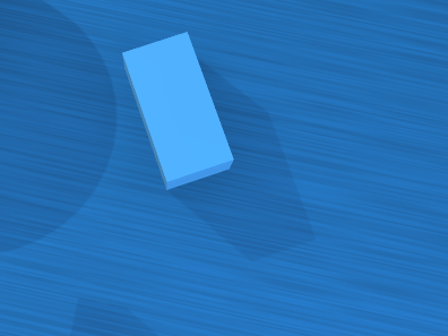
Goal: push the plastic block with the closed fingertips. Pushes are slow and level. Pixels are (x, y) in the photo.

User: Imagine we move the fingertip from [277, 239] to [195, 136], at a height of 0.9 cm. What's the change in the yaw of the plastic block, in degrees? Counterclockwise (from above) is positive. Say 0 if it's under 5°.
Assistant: 0
